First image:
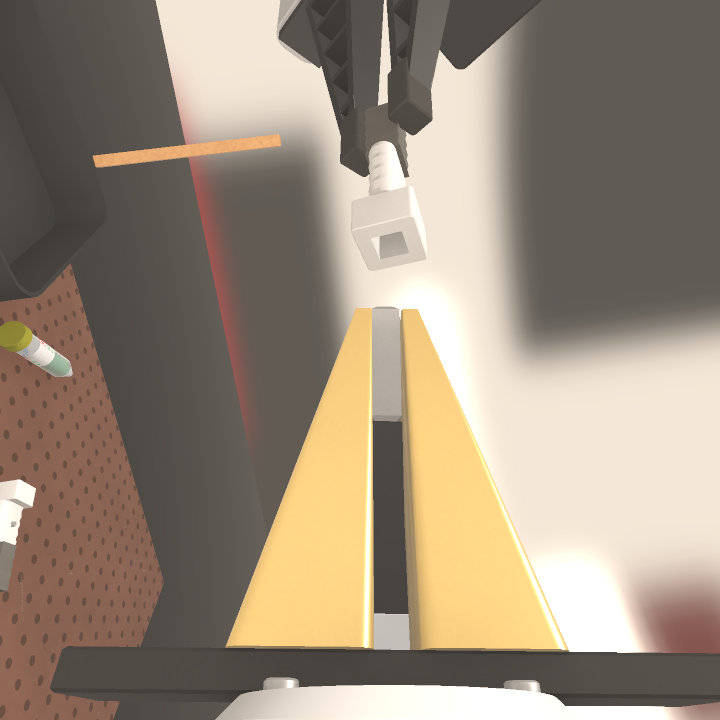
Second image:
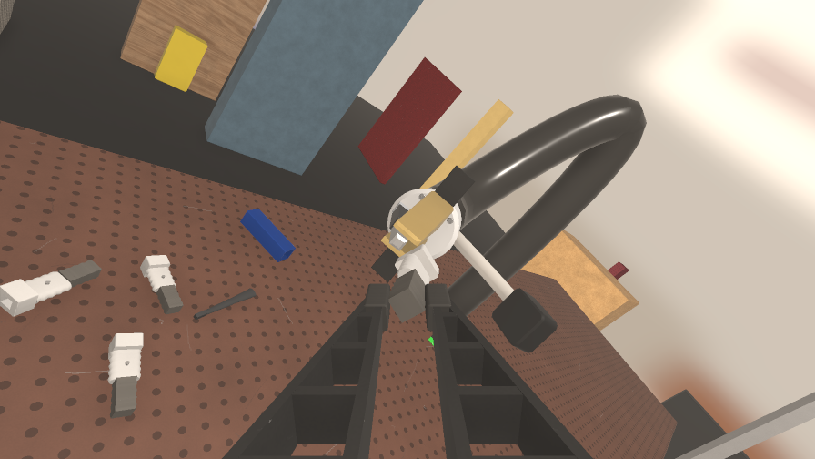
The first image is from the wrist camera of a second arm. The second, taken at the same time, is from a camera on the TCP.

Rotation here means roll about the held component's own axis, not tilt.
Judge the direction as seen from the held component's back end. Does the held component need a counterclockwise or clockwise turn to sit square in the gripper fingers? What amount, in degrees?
clockwise, 32 deg
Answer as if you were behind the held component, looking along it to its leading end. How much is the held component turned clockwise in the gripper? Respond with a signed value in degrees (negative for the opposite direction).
-32
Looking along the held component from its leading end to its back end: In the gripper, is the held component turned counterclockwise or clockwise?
clockwise
